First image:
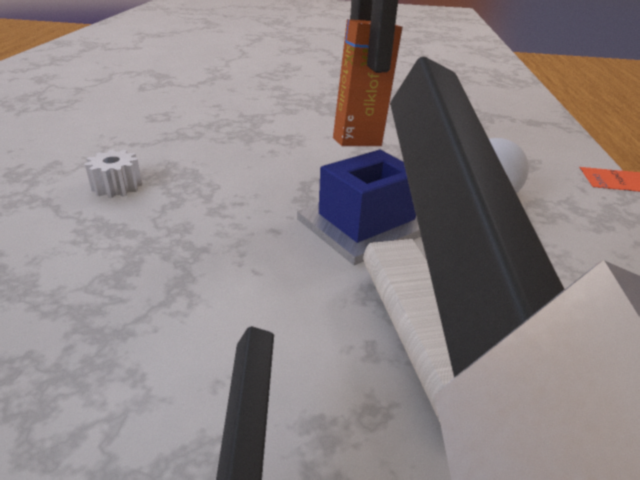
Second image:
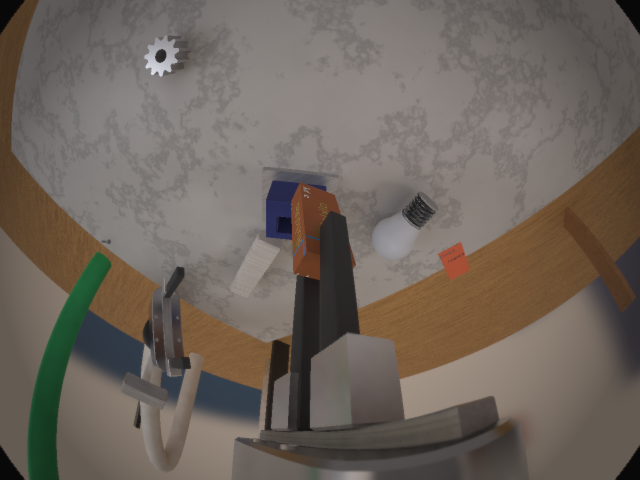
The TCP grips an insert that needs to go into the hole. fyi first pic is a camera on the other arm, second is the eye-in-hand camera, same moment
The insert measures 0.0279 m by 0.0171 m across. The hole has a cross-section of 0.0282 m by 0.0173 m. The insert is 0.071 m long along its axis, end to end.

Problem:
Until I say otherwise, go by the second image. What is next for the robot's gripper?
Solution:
Swing the insert's back end 6.0° left, pivoting on its tip. Roll it 18.1° counterclockwise, as seen from its back end. Shift the insert 13.0 mm left and 32.7 mm farther from the camera. Then guide it straight in.
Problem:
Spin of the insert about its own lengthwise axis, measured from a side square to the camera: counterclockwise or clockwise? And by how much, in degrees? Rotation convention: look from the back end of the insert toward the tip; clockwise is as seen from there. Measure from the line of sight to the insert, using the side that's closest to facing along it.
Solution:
33.2° clockwise
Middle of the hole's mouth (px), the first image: [375, 171]
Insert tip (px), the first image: [357, 141]
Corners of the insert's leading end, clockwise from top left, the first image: [332, 137], [371, 137], [382, 146], [341, 146]
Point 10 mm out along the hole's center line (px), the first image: [377, 155]
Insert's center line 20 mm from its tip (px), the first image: [361, 111]
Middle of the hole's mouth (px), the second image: [293, 226]
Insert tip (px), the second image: [313, 197]
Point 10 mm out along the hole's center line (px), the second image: [292, 234]
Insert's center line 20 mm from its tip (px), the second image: [315, 212]
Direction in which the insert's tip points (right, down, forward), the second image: [-0.11, -0.66, 0.75]
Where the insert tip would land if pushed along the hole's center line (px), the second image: [313, 195]
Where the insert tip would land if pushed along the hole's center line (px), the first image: [356, 147]
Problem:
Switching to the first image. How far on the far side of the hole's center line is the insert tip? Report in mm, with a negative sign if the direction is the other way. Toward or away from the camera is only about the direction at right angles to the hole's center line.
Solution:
32.5
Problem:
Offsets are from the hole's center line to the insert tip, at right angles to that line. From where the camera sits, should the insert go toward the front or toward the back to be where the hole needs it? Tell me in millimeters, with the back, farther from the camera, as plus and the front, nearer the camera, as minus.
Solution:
-32.5 mm
